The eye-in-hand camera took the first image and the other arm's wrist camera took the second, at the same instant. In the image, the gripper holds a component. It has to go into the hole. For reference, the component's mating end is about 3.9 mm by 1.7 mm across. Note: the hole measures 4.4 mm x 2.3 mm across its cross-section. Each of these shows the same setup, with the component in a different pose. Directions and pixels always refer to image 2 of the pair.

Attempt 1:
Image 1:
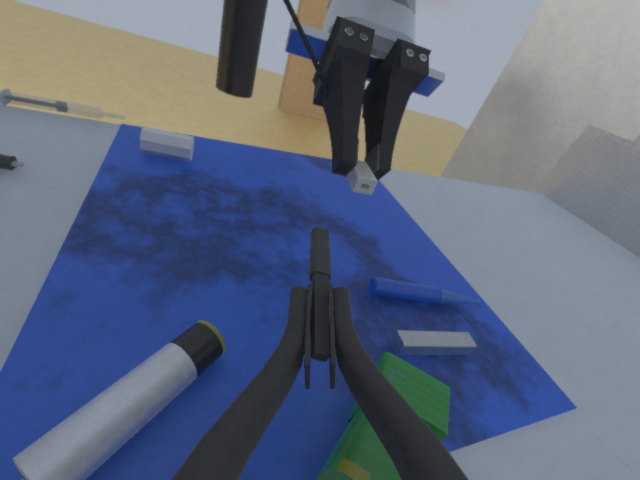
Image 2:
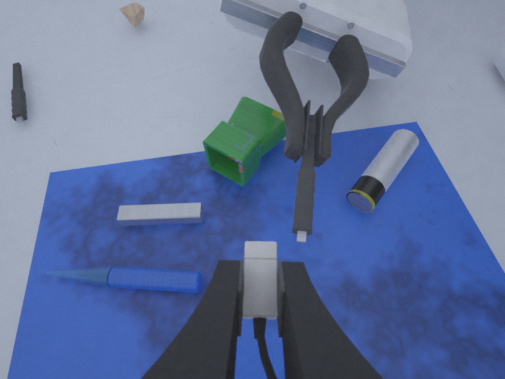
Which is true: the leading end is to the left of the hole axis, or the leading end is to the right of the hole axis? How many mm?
right, 16.1 mm
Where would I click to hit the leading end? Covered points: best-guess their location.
(301, 242)

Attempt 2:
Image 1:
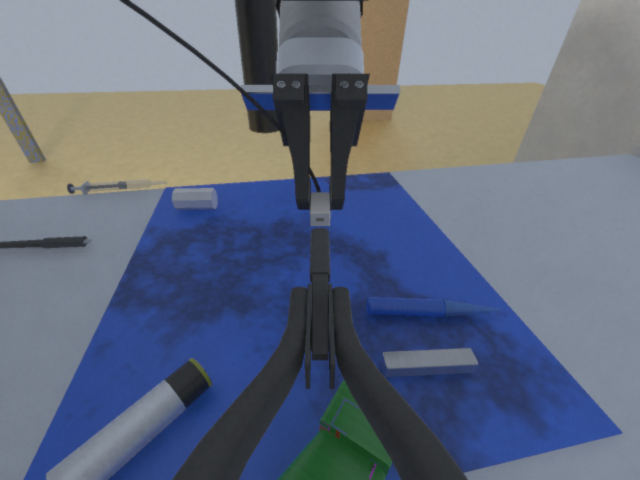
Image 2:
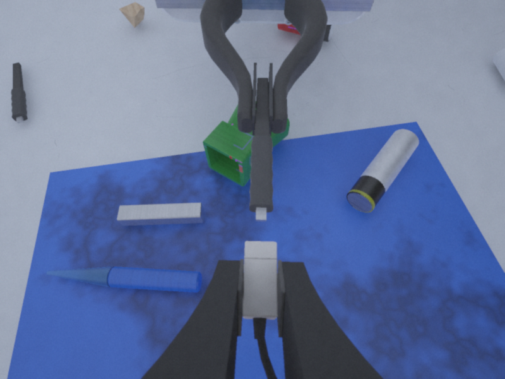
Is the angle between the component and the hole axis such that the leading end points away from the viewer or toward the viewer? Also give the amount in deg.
0°
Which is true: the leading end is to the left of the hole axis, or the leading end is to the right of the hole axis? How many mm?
right, 0.1 mm
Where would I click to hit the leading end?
(261, 220)

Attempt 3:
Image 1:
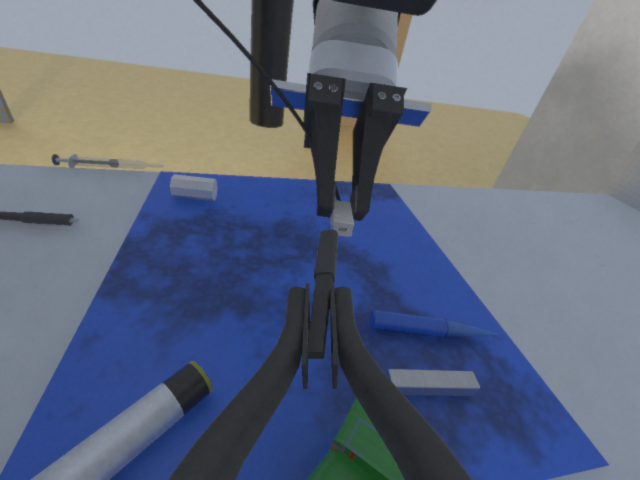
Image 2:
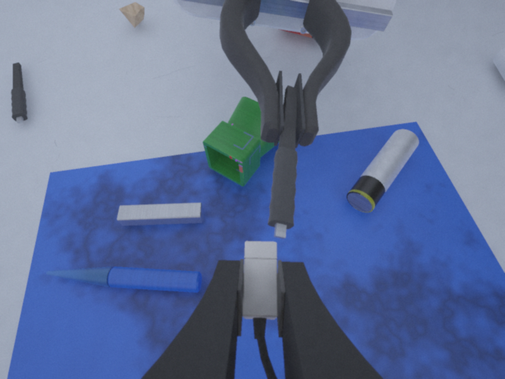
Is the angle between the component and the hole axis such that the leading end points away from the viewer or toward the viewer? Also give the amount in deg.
away, 1°
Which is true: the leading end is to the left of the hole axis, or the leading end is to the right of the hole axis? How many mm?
right, 6.9 mm
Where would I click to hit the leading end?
(279, 237)

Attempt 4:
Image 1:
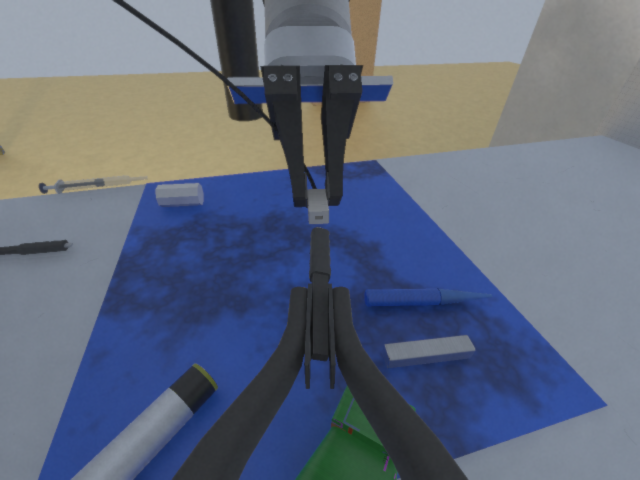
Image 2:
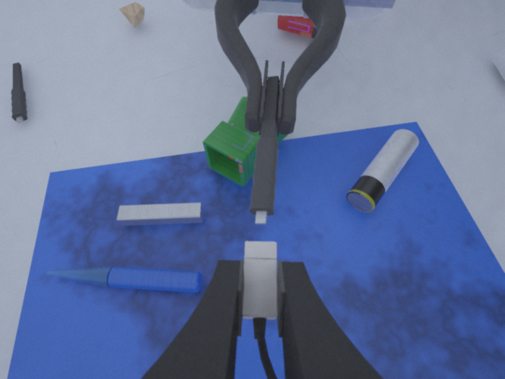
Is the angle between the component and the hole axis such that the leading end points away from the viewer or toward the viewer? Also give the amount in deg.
away, 3°
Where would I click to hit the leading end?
(260, 224)

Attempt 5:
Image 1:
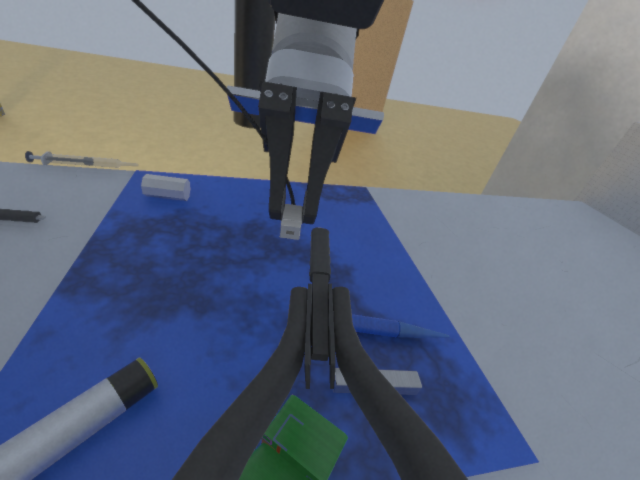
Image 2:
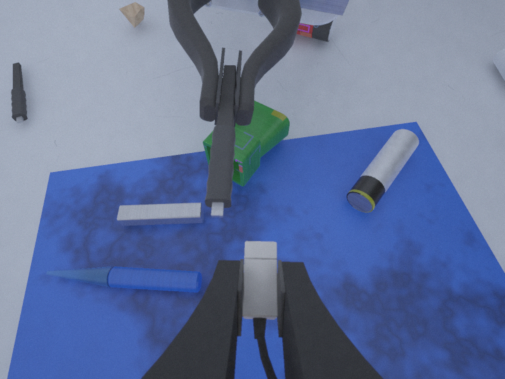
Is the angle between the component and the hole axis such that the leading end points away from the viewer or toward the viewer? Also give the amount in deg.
0°
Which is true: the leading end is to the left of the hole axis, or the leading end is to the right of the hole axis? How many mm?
left, 15.6 mm
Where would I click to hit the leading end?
(217, 216)
